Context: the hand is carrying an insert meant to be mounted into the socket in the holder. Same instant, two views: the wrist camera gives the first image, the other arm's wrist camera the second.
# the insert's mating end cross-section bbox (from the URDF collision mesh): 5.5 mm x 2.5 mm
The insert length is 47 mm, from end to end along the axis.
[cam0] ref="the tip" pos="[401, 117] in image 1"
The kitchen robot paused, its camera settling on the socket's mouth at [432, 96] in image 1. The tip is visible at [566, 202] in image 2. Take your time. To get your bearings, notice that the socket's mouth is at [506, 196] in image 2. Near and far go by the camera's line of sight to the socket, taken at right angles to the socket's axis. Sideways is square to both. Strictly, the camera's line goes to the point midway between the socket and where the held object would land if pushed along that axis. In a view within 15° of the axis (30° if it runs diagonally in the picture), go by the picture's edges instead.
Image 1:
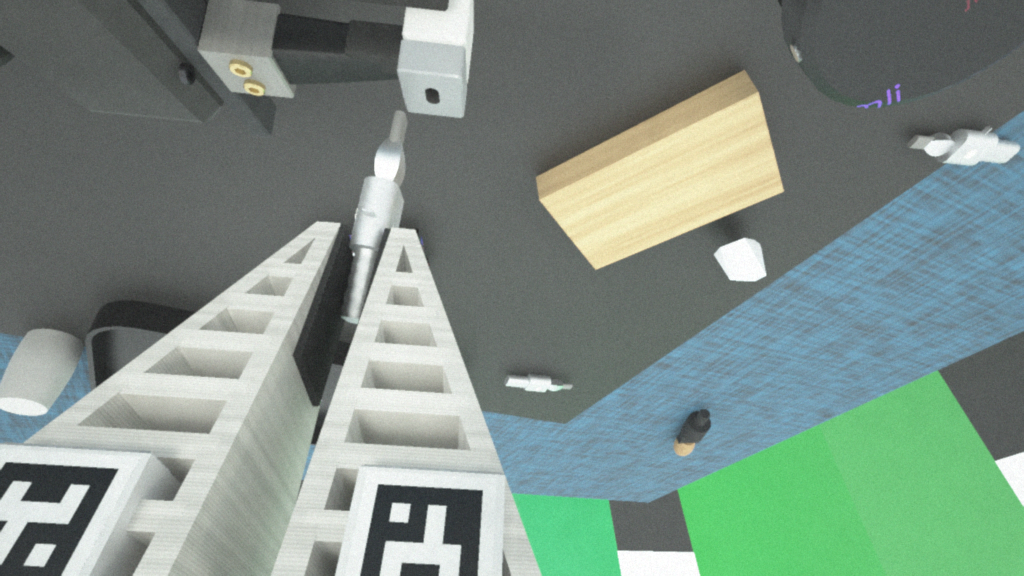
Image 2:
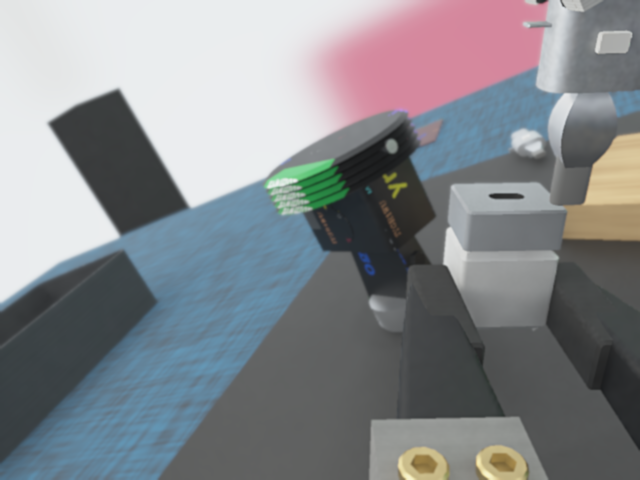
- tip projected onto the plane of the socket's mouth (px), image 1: [402, 109]
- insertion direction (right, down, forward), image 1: [0.08, -0.98, 0.21]
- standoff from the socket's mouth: 1.8 mm
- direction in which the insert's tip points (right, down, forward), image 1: [0.15, -0.96, 0.23]
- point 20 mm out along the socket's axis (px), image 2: [523, 76]
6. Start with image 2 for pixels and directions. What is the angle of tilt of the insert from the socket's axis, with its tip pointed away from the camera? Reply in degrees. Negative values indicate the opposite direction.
4
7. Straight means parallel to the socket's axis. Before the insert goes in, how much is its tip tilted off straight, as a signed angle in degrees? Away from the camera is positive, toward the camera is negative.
+4°
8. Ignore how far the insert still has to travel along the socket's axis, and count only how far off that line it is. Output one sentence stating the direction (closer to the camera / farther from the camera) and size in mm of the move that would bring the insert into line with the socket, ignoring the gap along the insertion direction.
Move it 4.1 mm farther from the camera.
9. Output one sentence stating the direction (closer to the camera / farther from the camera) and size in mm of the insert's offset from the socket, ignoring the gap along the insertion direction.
The insert is 4.1 mm closer to the camera.
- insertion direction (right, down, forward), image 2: [0.01, 0.90, 0.44]
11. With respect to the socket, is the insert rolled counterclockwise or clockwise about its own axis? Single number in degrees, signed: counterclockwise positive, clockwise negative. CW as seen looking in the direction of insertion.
0
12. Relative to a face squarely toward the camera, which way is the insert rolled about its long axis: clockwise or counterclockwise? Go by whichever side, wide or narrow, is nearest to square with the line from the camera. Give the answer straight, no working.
counterclockwise
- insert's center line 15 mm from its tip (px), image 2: [585, 108]
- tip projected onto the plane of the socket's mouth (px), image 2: [564, 212]
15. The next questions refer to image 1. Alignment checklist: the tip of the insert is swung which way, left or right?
right
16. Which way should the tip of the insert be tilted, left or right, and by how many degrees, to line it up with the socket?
Left, 4 degrees
